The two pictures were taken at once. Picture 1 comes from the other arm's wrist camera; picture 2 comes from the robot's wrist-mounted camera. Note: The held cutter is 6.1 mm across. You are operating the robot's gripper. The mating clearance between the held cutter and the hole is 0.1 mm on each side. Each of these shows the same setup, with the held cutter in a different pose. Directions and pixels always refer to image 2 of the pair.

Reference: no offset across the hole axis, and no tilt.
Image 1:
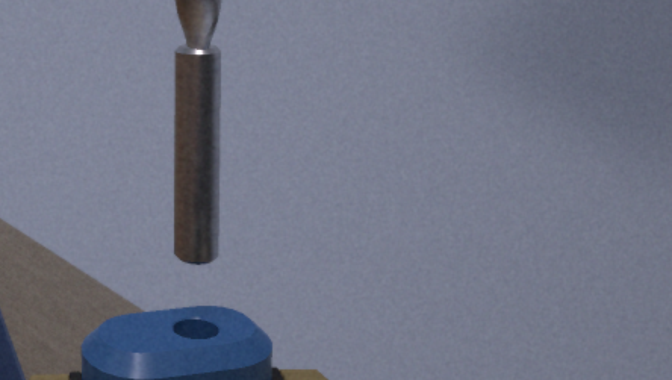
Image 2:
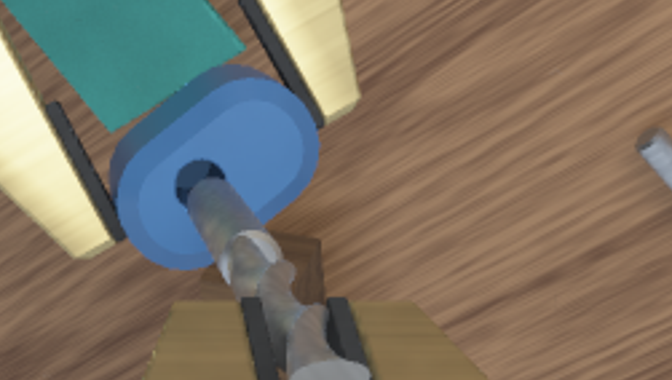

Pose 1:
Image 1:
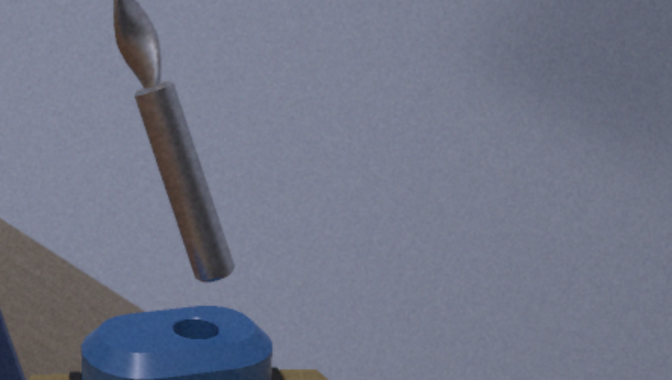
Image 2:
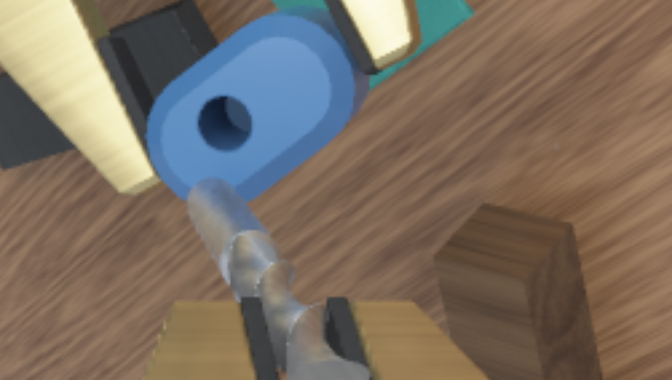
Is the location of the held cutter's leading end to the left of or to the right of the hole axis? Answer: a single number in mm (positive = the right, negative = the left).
-1
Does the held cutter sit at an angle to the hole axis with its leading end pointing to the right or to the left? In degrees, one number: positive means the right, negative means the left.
-19
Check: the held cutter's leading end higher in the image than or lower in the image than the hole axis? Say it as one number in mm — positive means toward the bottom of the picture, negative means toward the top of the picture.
8
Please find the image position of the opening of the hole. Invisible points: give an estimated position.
[224, 124]

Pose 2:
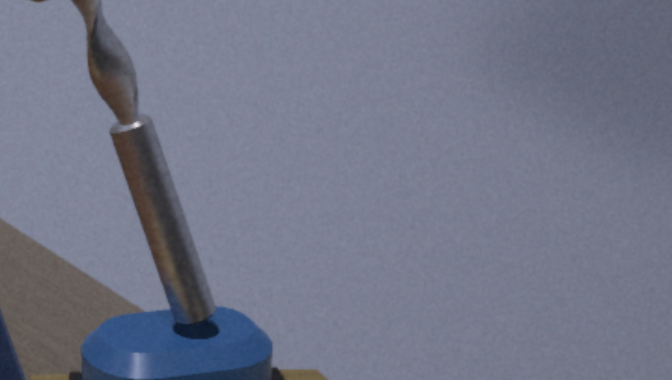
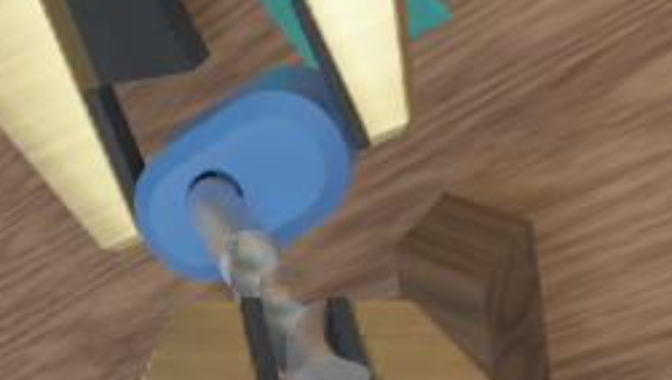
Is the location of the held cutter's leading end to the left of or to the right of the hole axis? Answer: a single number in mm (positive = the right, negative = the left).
0
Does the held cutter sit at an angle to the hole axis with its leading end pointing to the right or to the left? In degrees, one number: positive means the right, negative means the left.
-17
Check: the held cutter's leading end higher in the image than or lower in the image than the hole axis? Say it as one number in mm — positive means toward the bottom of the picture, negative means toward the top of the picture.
0
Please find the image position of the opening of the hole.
[215, 198]
